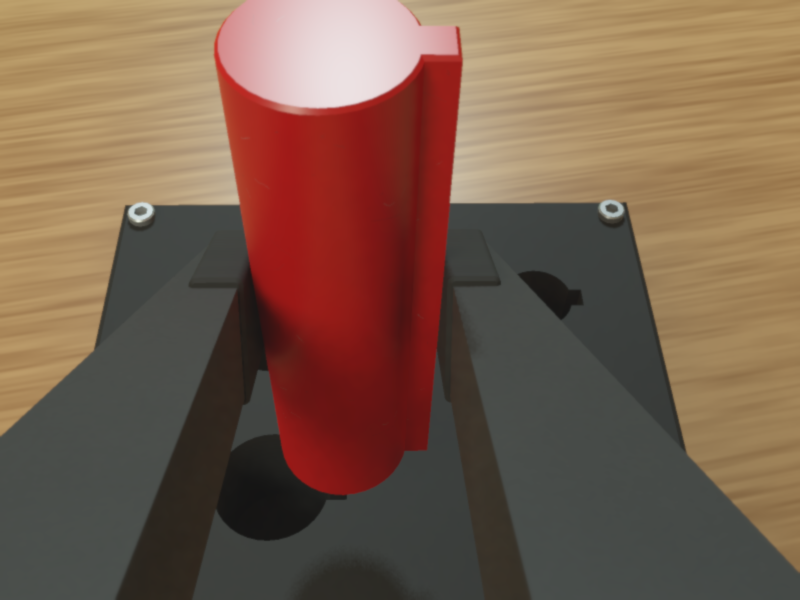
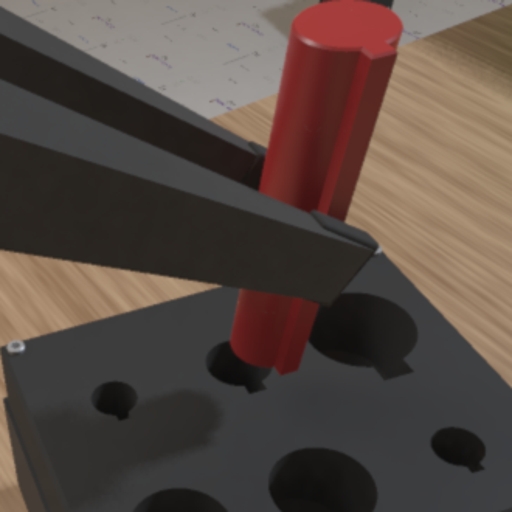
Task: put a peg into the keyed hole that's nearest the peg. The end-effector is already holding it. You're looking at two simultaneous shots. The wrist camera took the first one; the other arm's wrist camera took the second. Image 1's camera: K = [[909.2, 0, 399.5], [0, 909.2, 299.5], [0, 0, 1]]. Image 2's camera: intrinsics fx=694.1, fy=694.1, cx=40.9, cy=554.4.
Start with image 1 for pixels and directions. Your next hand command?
Shift the peg 15 mm left and 4 mm farther from the camera. Then guide it straight in.
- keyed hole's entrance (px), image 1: [271, 485]
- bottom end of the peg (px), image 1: [344, 438]
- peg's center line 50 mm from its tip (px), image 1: [334, 263]
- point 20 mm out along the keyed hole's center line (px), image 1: [261, 437]
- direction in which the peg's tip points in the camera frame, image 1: [-0.02, 0.61, 0.80]
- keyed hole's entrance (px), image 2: [238, 362]
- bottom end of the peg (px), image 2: [266, 343]
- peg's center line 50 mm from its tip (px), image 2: [304, 191]
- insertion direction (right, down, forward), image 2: [0.08, 0.52, 0.85]
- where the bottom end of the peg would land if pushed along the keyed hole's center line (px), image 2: [254, 393]
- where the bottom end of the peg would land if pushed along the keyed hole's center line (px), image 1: [347, 491]
